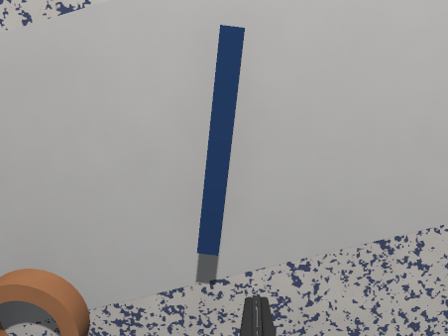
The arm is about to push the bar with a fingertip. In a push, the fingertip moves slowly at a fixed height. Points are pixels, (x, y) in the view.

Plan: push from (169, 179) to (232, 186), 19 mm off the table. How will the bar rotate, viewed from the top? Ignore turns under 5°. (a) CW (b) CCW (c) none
b
